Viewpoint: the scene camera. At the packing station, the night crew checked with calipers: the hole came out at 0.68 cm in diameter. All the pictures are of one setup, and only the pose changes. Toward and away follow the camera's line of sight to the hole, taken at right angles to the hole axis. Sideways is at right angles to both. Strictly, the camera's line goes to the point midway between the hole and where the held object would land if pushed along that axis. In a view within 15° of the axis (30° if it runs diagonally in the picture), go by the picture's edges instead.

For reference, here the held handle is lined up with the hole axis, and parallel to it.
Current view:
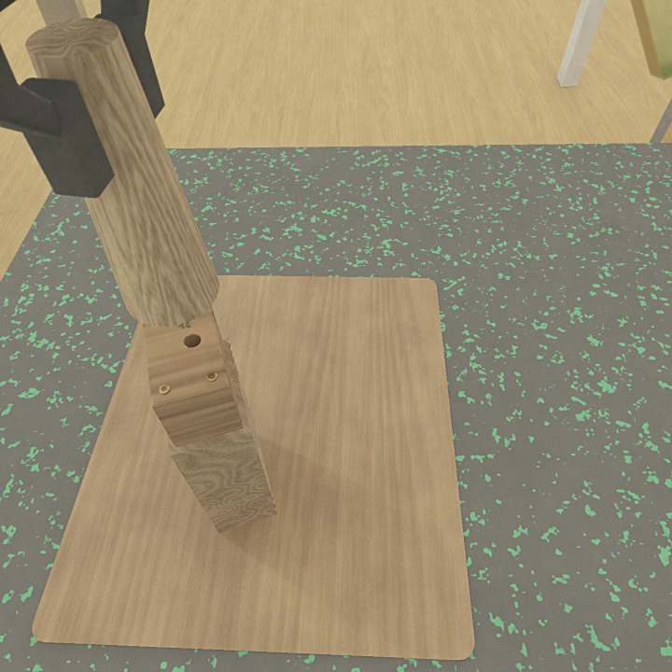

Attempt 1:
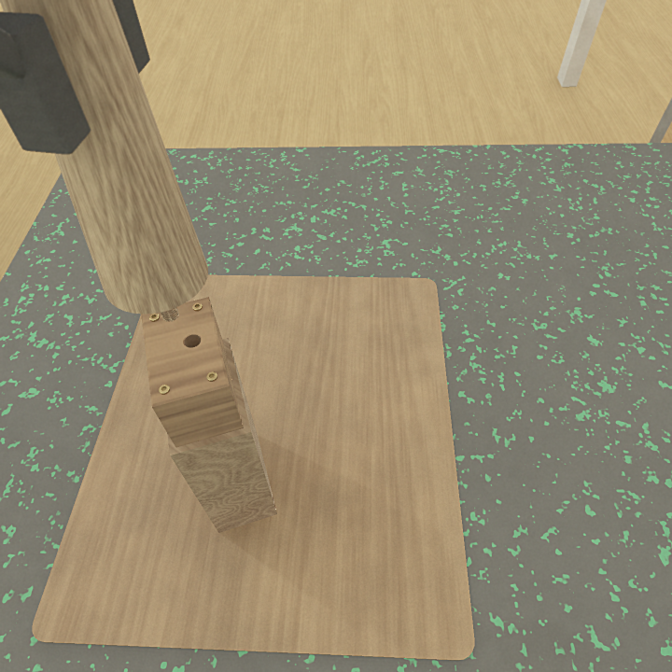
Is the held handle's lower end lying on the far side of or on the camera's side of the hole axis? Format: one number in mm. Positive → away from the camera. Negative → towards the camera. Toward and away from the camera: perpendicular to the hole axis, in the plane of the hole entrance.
-7.9

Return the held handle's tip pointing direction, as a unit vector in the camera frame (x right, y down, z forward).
[0.01, 0.65, 0.76]

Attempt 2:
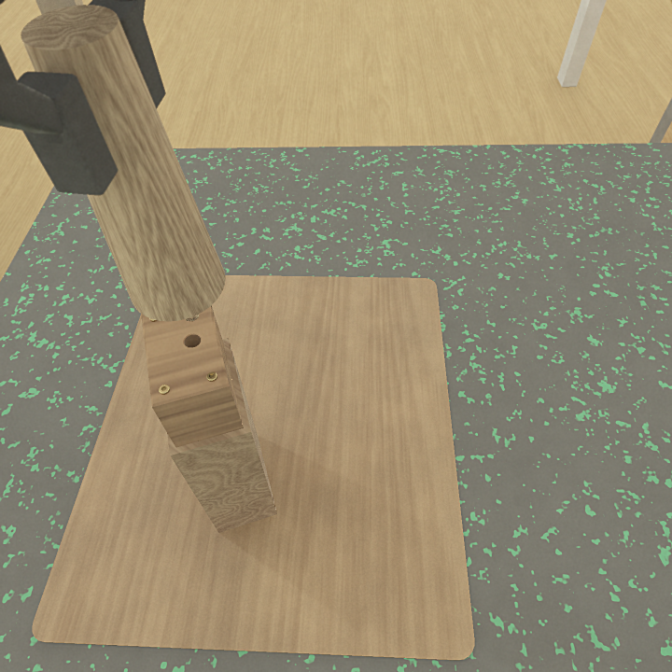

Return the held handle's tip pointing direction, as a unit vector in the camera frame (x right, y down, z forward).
[0.03, 0.58, 0.82]
